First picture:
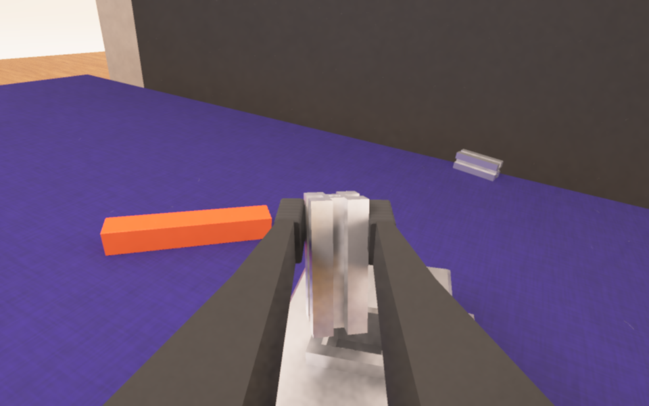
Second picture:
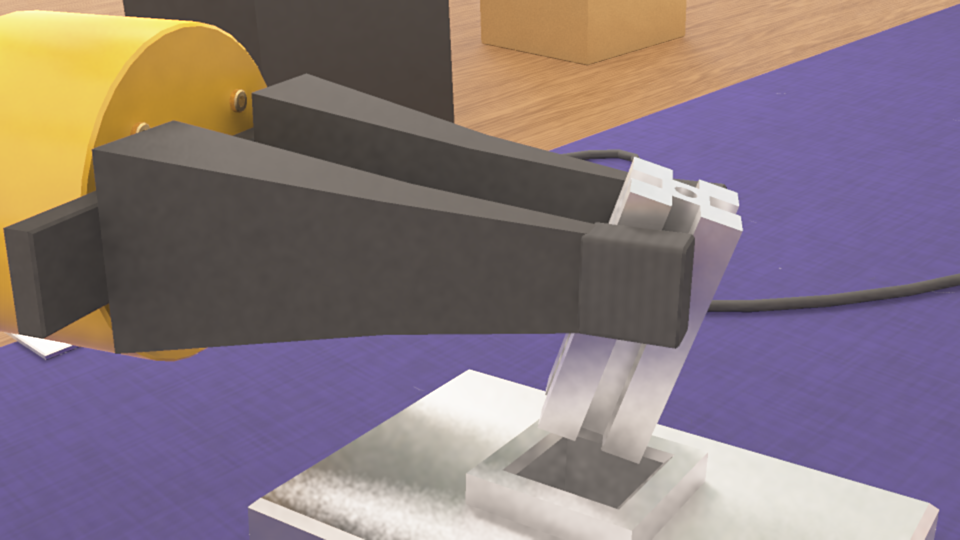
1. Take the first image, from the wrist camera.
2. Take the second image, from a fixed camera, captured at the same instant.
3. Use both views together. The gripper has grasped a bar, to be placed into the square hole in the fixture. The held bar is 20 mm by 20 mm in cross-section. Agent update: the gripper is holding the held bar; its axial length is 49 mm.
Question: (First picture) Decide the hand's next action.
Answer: Tilt the bar's tail end 17 degrees toward the camera, pivoting on its leading end. Turn it 24 degrees clockwise, as seen from its tail end. Move the bar 9.0 mm right and 2.6 mm away from the camera. Then guide it straight in.
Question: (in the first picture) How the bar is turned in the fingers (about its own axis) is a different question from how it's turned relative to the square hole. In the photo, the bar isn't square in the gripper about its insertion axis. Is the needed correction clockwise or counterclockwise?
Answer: Clockwise
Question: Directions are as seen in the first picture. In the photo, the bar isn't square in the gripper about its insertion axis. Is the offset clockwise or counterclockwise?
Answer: Counterclockwise
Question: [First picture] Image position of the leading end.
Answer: [335, 322]
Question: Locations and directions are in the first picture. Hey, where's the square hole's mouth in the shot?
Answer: [357, 326]
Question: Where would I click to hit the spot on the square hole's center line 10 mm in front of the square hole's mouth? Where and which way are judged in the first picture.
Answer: [358, 307]
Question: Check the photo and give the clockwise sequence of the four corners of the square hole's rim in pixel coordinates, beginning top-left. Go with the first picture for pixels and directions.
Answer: [337, 304], [387, 312], [381, 351], [326, 341]
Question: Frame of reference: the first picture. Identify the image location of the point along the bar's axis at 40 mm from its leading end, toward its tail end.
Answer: [334, 221]
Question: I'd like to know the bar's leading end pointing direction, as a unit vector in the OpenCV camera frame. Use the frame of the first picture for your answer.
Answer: [0.01, 0.98, 0.19]
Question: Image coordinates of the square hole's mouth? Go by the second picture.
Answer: [590, 462]
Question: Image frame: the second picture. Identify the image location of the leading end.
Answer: [592, 418]
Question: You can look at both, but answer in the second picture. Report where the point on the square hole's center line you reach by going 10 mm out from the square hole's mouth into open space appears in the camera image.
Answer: [592, 414]
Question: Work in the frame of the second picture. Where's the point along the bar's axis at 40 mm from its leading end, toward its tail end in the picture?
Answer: [666, 239]
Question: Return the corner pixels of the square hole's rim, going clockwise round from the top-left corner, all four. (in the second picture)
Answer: [513, 469], [567, 426], [664, 455], [615, 503]
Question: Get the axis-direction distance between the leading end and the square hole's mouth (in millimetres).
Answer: 4.4 mm
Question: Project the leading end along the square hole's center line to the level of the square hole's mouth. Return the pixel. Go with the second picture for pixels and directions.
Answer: [590, 438]
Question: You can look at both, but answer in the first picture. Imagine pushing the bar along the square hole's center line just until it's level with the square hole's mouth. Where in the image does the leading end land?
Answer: [335, 330]
